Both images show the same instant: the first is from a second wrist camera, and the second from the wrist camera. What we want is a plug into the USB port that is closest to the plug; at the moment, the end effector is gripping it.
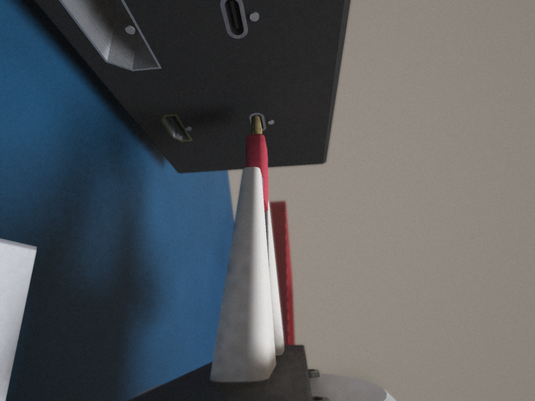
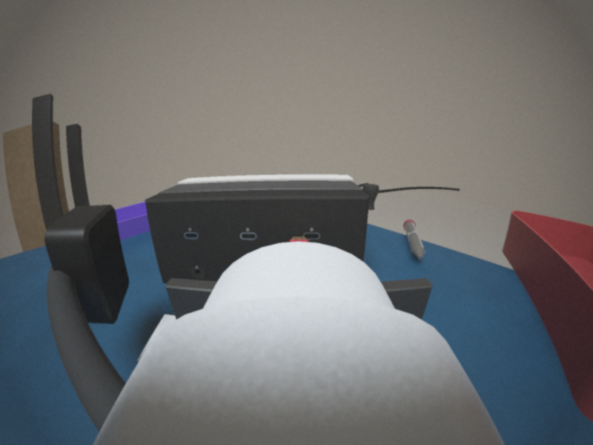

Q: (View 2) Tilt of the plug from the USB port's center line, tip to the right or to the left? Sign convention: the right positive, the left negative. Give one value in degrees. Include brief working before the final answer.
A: Tip at [298, 238]
10 mm back along its center line: [298, 245]
If it were straight, that would be at [298, 245]
The difference has a component of 0.0 px to the right
At about 1.83 px/mm, that's 0.0 / 1.83 = 0.0 mm
Its back end leans asin(0.0 / 10) = 0° that way
Answer: 0

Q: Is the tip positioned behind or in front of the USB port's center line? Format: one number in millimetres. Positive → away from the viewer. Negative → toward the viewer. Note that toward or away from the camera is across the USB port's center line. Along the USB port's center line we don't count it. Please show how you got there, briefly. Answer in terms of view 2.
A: View 2: tip at [298, 238], USB port at [311, 236]
View 1: tip at [256, 123], USB port at [257, 122]
Let g be the gap along the axis, d the offset away from view 2's camera, and s the offset to the right in view 2
s ≈ -7.6 mm
In view 2 it looks 0.6 mm out along the axis: 0.38 g + 0.92 d + 0.06 s = 0.6
In view 1 it looks 0.1 mm out along the axis: 0.82 g + 0.1 d + 0.56 s = 0.1
Solving: g = 5.4 mm, d = -1.1 mm
Answer: -1.1
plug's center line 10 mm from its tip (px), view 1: [257, 152]
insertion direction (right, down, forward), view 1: [-0.02, -0.93, 0.36]
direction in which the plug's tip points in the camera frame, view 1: [-0.02, -0.93, 0.36]
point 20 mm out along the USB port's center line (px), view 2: [313, 250]
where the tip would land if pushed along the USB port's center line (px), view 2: [298, 235]
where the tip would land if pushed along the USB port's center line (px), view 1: [256, 107]

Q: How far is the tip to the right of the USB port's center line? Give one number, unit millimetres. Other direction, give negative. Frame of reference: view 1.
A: -0.4
